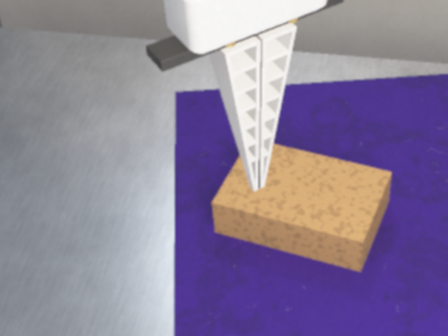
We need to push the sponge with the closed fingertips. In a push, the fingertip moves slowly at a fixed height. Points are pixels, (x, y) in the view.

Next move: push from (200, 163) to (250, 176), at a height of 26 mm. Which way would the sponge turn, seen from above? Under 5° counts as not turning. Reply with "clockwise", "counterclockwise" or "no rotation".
no rotation
